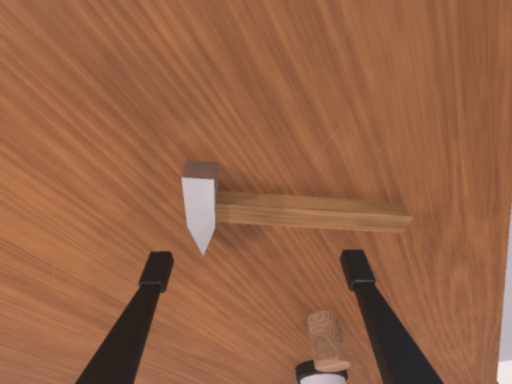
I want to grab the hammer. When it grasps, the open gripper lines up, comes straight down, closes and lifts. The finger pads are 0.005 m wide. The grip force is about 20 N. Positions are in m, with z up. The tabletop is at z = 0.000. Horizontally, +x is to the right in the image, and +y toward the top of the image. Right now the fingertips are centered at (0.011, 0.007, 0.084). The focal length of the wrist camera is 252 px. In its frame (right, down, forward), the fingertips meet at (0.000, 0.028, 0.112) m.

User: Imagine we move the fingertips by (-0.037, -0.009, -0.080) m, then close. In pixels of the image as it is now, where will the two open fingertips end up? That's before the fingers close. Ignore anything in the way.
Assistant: (151, 170) and (256, 169)

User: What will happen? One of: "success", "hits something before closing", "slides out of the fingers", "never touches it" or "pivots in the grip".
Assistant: success
